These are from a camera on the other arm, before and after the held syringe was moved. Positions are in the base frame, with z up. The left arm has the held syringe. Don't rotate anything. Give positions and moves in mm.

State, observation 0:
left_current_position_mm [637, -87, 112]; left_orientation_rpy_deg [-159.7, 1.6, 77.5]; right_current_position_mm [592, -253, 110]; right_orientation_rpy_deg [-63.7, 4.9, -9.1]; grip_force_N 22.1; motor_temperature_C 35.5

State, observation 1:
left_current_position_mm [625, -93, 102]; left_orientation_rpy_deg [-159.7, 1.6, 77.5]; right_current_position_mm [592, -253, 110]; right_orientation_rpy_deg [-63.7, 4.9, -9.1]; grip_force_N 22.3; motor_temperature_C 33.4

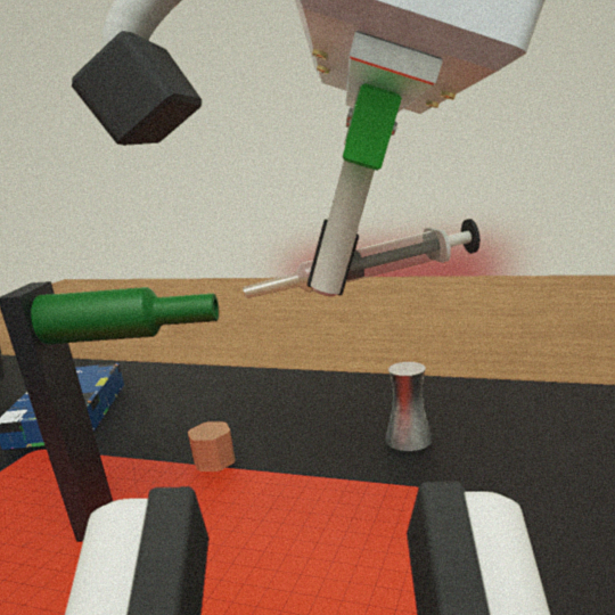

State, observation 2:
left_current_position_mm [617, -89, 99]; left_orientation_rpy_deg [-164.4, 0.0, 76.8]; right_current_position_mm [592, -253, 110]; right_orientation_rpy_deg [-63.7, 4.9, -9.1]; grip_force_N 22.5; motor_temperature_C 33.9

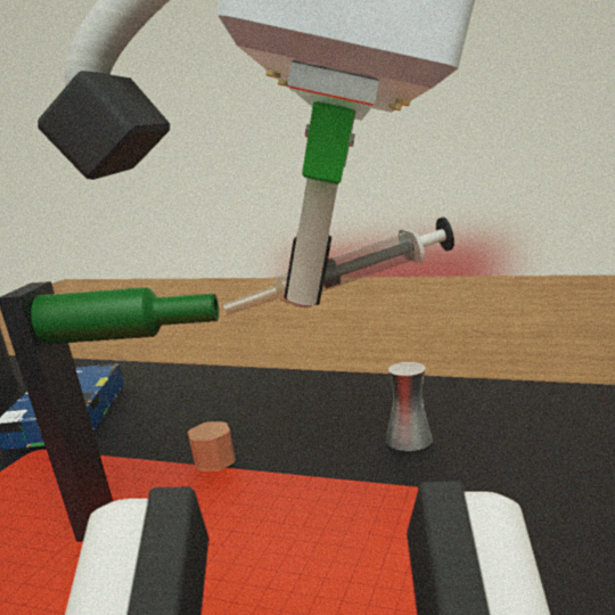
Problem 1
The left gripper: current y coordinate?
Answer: -89 mm
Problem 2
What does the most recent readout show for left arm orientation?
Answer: [-164.4, 0.0, 76.8]
